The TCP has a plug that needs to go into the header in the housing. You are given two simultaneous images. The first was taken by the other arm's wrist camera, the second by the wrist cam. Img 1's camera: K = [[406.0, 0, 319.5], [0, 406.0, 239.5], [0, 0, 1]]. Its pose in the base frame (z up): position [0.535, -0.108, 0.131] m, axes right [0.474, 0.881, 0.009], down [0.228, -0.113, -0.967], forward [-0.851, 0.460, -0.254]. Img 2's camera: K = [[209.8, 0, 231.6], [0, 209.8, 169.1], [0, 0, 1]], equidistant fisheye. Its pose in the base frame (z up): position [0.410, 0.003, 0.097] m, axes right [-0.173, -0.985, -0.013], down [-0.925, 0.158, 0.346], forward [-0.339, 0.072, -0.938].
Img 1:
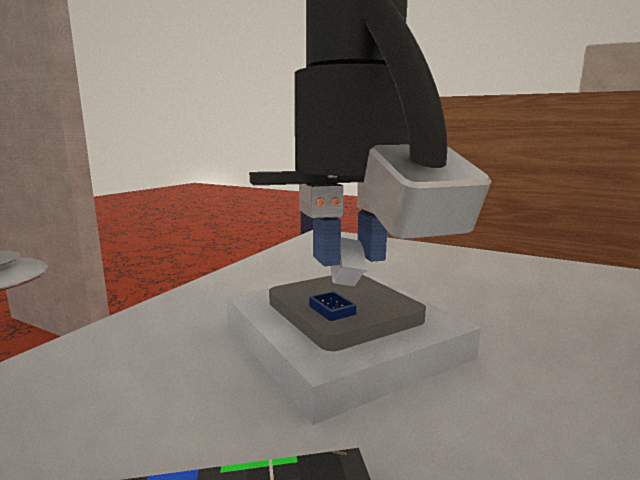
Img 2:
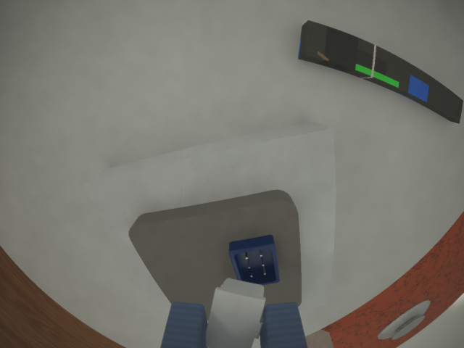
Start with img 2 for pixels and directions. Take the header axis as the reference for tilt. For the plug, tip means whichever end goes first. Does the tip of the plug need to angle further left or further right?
Further left
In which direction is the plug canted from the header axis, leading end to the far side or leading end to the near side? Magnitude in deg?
Far side, 34°
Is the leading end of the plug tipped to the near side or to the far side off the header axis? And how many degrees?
Far side, 34°
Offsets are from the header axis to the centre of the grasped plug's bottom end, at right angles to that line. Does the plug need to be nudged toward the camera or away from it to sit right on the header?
Toward it
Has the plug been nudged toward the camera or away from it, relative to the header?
Away from it
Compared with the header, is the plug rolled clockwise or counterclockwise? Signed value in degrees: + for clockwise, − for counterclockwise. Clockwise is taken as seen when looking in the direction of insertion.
21
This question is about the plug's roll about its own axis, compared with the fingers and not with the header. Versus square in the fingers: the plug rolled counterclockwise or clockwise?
Clockwise
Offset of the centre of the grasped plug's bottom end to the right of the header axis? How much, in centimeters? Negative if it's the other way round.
-0.75
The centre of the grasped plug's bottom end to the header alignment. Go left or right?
Right
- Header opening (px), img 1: (332, 300)
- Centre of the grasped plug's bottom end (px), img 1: (342, 271)
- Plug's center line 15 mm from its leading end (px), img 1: (351, 254)
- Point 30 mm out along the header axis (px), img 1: (333, 251)
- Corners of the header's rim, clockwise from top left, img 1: (312, 296), (333, 292), (353, 304), (331, 309)
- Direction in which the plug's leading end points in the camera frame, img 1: [-0.32, 0.67, 0.67]
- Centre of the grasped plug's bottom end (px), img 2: (239, 305)
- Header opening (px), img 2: (256, 269)
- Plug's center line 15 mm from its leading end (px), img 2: (233, 323)
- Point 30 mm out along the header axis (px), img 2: (262, 332)
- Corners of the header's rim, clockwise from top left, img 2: (233, 254), (271, 247), (276, 281), (243, 286)
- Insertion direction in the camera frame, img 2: [0.01, -0.35, 0.94]
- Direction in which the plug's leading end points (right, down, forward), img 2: [0.16, 0.23, 0.96]
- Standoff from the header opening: 1.63 cm
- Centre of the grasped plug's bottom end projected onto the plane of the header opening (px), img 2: (238, 275)
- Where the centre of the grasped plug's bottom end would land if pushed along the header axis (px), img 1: (341, 296)
